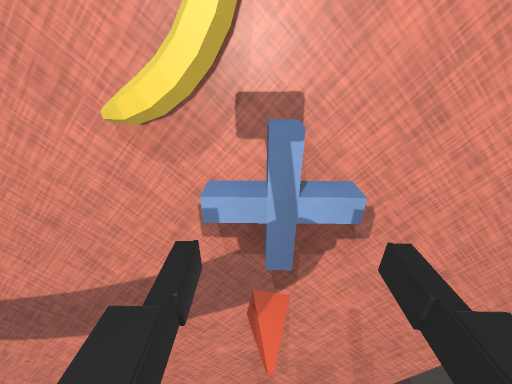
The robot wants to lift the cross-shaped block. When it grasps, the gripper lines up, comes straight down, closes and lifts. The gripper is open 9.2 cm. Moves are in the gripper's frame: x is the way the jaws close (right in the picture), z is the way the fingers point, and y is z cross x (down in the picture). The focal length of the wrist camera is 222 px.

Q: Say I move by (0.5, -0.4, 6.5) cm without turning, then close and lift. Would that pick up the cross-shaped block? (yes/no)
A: no

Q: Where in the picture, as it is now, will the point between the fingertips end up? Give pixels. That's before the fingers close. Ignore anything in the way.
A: (286, 190)

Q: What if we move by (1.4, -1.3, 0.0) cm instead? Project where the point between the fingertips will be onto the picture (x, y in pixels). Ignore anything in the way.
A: (321, 235)

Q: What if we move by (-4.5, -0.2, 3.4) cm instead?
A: (214, 214)
